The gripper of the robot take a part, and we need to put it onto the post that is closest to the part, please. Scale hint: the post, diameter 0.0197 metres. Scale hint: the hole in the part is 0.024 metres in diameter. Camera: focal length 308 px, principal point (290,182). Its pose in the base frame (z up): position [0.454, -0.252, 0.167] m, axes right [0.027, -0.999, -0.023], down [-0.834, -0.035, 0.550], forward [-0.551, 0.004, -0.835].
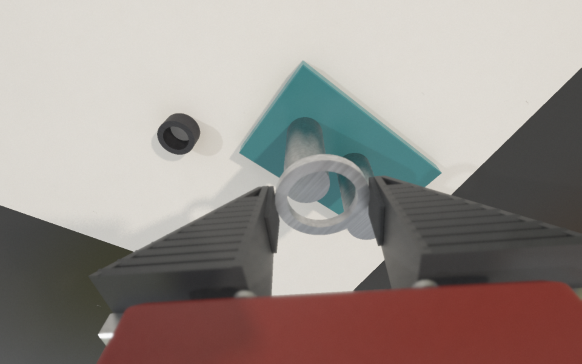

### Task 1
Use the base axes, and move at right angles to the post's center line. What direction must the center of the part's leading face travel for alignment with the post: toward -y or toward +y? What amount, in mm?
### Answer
+y, 4.4 mm
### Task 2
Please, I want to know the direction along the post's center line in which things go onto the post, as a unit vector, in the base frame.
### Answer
[0.00, 0.00, -1.00]
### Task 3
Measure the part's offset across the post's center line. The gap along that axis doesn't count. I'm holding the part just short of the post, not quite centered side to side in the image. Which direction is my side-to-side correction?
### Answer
Leftward.
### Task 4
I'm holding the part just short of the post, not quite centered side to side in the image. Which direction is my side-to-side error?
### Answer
Rightward.
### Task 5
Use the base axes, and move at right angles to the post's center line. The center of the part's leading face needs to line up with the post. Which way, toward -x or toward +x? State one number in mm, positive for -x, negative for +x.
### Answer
8.9
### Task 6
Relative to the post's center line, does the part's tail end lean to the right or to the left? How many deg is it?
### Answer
Right, 2°
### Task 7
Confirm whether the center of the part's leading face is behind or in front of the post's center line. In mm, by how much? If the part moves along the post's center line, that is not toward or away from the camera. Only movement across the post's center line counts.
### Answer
In front, 8.3 mm
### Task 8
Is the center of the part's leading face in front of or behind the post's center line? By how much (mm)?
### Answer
In front, 8.3 mm
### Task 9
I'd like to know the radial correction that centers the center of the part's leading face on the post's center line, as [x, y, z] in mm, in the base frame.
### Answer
[-8.9, 4.4, 0.0]
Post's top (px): (306,184)
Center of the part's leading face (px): (321,193)
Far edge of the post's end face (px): (307,203)
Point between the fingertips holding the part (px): (321,199)
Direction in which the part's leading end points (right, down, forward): [-0.01, -0.57, 0.82]
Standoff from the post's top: 19.0 mm
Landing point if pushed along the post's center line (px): (318,166)
